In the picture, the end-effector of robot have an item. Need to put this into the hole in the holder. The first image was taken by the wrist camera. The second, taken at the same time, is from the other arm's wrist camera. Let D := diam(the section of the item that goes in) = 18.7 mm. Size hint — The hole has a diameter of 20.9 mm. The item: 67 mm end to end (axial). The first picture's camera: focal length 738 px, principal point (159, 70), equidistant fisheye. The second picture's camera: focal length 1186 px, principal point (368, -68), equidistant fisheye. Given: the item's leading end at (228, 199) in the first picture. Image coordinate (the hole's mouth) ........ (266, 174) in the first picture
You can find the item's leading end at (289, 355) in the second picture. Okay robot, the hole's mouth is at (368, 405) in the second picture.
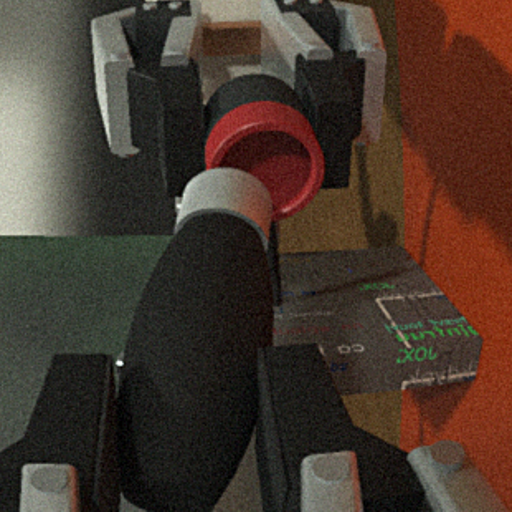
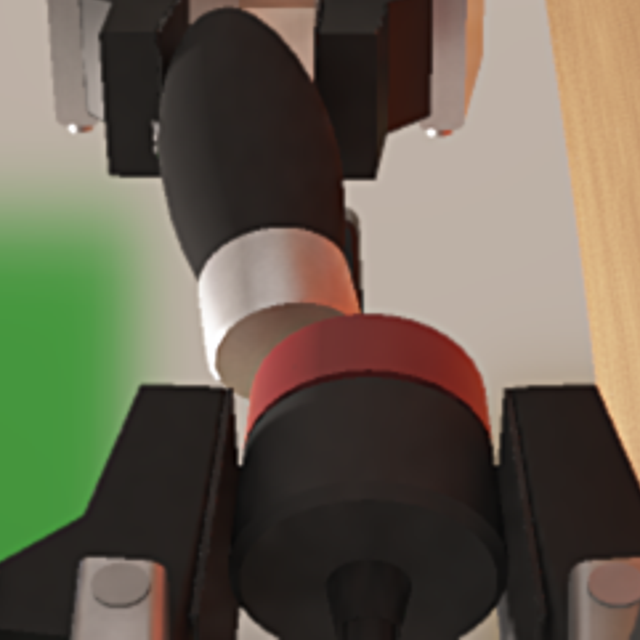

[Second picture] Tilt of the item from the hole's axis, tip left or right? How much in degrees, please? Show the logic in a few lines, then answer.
Tip at (289, 355)
50 mm back along its center line: (238, 107)
If it were straight, that would be at (308, 158)
The difference has a component of 70.3 px left
At about 6.61 px/mm, that's 70.3 / 6.61 = 10.6 mm
Its tail end leans asin(10.6 / 50) = 12° that way, so its tip points right
So: right, 12°
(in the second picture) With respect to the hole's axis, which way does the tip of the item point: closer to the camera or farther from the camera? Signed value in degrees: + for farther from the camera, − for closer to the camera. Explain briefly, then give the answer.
Tip at (289, 355)
50 mm back along its center line: (238, 107)
If it were straight, that would be at (308, 158)
The difference has a component of 53.0 px closer to the camera
At about 5.89 px/mm, that's 53.0 / 5.89 = 9.0 mm
Its tail end leans asin(9.0 / 50) = 10° that way, so its tip points farther from the camera
So: 10
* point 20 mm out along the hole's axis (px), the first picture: (279, 225)
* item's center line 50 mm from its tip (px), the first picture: (187, 405)
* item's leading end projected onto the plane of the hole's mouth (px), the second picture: (284, 398)
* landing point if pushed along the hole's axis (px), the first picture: (225, 180)
